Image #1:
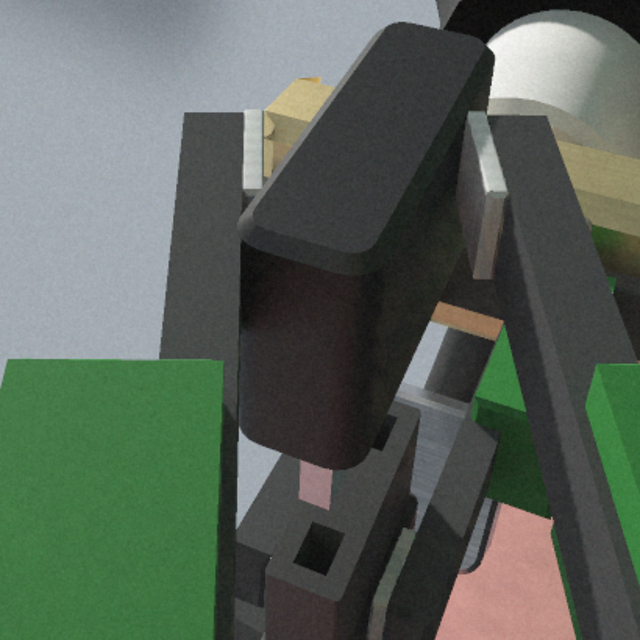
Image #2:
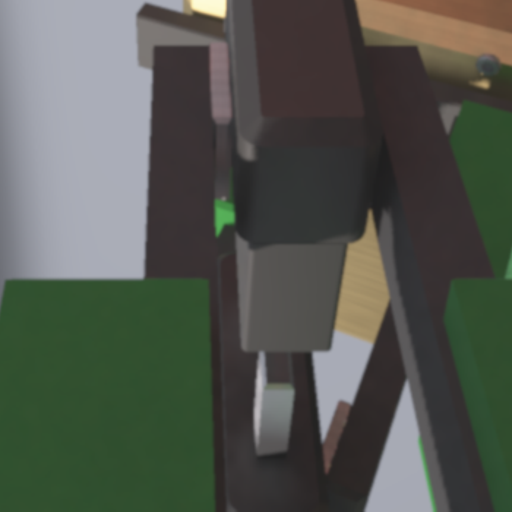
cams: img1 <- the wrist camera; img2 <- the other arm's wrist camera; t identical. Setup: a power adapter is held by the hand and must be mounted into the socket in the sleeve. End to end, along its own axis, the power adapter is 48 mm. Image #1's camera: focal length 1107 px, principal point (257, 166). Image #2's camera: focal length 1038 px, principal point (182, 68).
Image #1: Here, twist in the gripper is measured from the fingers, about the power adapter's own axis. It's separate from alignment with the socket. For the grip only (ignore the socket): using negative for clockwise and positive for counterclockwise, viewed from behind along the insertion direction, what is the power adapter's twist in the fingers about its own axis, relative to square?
-24°
